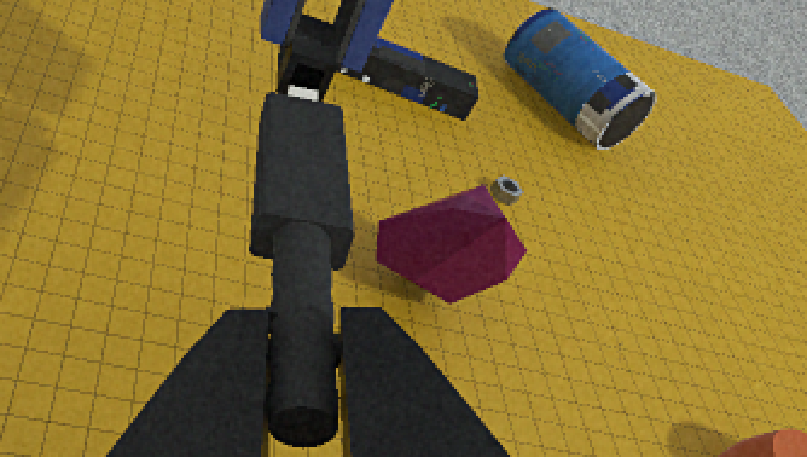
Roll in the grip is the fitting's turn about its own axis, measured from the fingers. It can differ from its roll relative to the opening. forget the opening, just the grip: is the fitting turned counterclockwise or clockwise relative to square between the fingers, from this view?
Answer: clockwise
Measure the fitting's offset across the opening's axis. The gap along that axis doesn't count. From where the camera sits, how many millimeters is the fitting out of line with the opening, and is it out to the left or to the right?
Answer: 1.4 mm, to the left
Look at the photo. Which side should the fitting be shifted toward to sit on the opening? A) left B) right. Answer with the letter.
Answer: B
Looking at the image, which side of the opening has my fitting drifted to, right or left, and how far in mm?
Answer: Left, 1.4 mm
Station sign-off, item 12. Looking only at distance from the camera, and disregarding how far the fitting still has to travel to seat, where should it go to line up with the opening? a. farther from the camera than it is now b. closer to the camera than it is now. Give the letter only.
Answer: b
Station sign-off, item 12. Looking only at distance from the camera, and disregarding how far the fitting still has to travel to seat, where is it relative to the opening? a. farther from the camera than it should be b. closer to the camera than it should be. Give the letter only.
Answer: a
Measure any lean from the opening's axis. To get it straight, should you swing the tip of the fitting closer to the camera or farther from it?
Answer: closer
